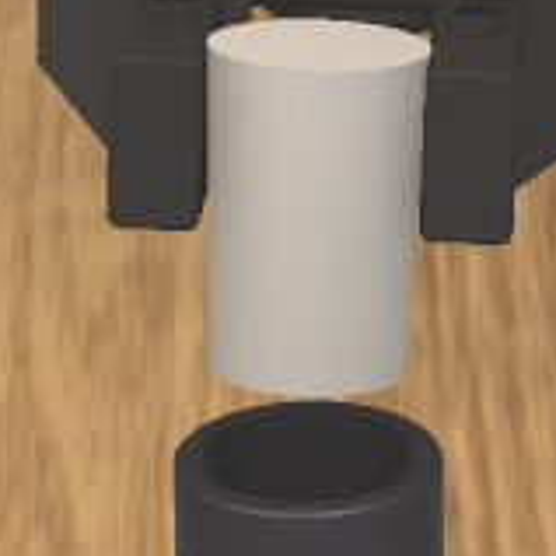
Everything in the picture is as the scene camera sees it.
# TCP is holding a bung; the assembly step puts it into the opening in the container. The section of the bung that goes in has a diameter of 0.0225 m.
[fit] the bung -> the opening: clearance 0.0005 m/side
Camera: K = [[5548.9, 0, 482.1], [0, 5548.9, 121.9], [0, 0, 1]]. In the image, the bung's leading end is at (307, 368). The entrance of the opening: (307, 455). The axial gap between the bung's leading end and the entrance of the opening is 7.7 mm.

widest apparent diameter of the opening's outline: 218 px
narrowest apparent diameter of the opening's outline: 92 px
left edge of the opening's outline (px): (198, 458)
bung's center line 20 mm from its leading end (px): (314, 188)
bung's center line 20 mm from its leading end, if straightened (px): (303, 196)
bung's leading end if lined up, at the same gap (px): (306, 390)
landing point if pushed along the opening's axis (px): (309, 433)
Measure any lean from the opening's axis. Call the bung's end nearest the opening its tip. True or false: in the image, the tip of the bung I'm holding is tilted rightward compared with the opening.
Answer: False
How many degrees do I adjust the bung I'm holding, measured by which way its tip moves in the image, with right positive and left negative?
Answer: 3°
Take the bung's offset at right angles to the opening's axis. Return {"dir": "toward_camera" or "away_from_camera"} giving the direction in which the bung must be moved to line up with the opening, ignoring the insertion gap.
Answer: {"dir": "toward_camera"}
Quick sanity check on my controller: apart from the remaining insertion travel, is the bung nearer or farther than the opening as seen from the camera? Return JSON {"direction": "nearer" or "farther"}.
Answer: {"direction": "farther"}
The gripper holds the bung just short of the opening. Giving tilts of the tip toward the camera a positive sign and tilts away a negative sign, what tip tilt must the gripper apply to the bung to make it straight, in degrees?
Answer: -8°
